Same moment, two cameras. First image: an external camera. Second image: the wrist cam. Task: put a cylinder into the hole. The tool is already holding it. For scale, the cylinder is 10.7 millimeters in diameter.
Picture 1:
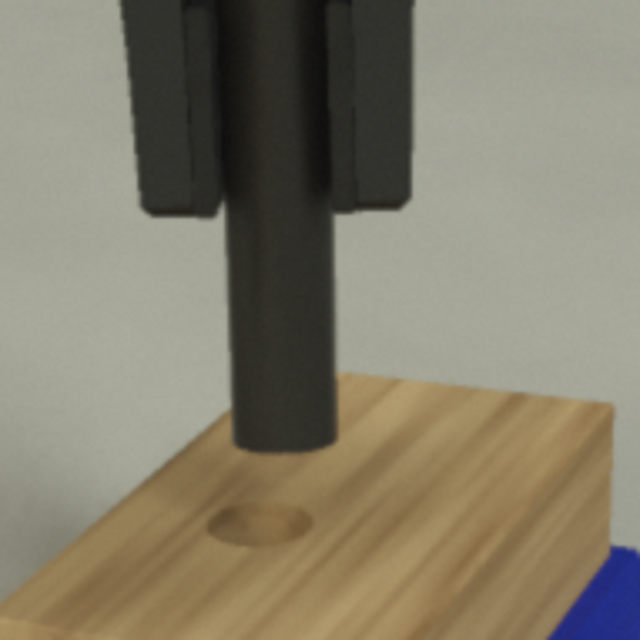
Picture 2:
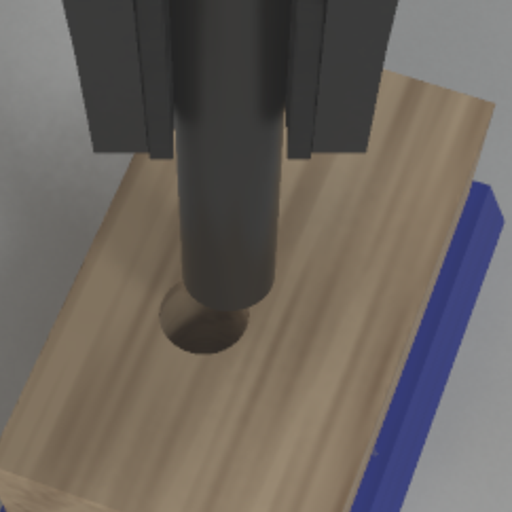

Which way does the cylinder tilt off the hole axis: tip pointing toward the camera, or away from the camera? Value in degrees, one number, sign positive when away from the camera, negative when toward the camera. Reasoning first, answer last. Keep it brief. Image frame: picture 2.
If it were straight, the cylinder would be seen about 33° from end-on
It's seen about 40° from end-on
Its tail end leans 40 - 33 = 7° away from the camera, so its tip points toward the camera
Answer: -7

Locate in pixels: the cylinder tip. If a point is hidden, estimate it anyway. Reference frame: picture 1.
(285, 439)

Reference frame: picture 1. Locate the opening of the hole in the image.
(259, 524)

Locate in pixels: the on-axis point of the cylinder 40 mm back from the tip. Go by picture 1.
(274, 28)

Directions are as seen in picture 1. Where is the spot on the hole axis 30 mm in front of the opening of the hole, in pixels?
(246, 241)

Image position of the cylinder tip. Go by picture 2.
(228, 273)

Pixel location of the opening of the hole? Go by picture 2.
(204, 314)

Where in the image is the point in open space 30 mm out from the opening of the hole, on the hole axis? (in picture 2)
(197, 150)

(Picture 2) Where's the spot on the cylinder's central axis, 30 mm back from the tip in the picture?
(229, 55)

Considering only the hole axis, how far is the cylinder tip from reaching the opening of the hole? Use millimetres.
9.5 mm

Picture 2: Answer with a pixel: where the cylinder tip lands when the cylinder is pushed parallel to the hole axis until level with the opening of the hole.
(228, 317)

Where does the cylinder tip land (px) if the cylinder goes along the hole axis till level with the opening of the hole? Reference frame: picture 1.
(288, 525)

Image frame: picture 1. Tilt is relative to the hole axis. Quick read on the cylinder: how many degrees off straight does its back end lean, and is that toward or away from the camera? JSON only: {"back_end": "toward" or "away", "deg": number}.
{"back_end": "away", "deg": 6}

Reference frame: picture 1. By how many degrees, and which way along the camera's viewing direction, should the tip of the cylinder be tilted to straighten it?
6° away from the camera
